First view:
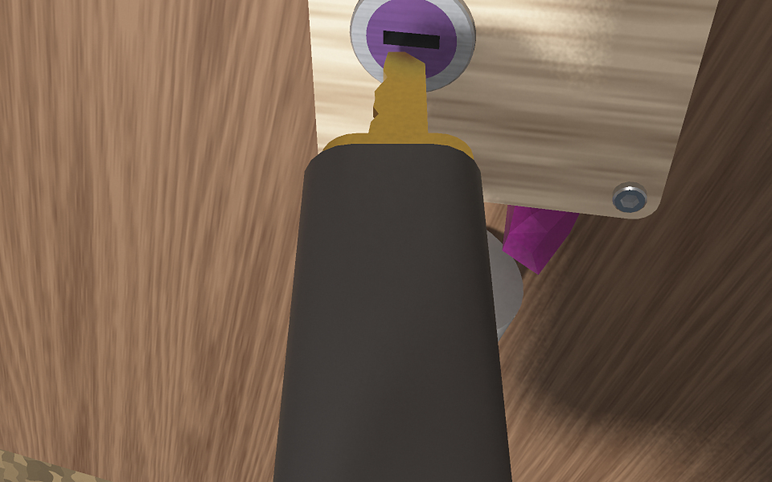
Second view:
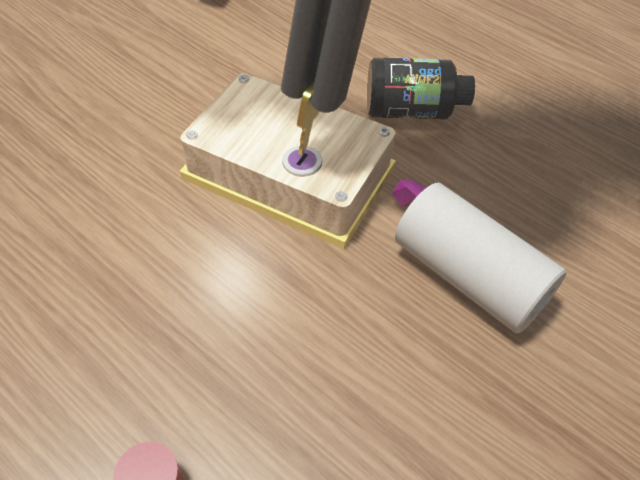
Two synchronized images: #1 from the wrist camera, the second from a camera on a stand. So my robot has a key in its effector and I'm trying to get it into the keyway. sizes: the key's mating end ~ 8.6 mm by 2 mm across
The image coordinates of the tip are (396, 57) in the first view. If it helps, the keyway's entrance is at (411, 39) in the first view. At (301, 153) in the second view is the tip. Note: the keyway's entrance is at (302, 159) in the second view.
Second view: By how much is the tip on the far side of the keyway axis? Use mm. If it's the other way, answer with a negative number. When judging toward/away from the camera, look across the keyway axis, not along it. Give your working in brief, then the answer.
The second view: tip at (301, 153), keyway at (302, 159)
The first view: tip at (396, 57), keyway at (411, 39)
Let g be the gap along the axis, d the offset away from the second view's camera, and s the offset to the right in the second view
s ≈ -0.6 mm
In the second view it looks 2.9 mm out along the axis: 0.69 g + 0.72 d = 2.9
In the first view it looks 3.2 mm out along the axis: 0.51 g - 0.58 d + 0.64 s = 3.2
Solving: g = 5.6 mm, d = -1.3 mm
Answer: -1.3
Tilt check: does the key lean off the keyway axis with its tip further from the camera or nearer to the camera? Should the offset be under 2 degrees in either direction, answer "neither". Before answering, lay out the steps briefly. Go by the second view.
Tip at (301, 153)
20 mm back along its center line: (308, 120)
If it were straight, that would be at (301, 123)
The difference has a component of 3.3 px further from the camera
At about 1.47 px/mm, that's 3.3 / 1.47 = 2.2 mm
Its tail end leans asin(2.2 / 20) = 6° that way, so its tip points nearer to the camera
Answer: nearer
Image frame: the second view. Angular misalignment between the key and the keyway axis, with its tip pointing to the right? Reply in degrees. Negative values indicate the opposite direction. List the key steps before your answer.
Tip at (301, 153)
20 mm back along its center line: (308, 120)
If it were straight, that would be at (301, 123)
The difference has a component of 6.6 px to the right
At about 2.13 px/mm, that's 6.6 / 2.13 = 3.1 mm
Its tail end leans asin(3.1 / 20) = 9° that way, so its tip points to the left
Answer: -9
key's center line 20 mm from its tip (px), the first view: (396, 142)
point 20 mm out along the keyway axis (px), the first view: (389, 109)
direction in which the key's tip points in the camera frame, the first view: [0.00, -0.74, 0.67]
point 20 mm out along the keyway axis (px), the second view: (302, 130)
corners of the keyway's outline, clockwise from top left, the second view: (304, 152), (308, 154), (300, 166), (295, 164)
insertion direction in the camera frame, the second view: [-0.03, 0.60, 0.80]
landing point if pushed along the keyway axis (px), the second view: (301, 161)
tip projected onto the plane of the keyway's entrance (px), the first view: (402, 39)
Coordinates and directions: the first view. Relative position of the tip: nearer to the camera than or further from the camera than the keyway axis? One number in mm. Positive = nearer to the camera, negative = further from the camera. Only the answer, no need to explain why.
-0.4
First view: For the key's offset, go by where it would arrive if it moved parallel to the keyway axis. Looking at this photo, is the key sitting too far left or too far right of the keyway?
It's sitting too far left.
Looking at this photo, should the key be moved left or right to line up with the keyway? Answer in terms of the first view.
It should be moved right.
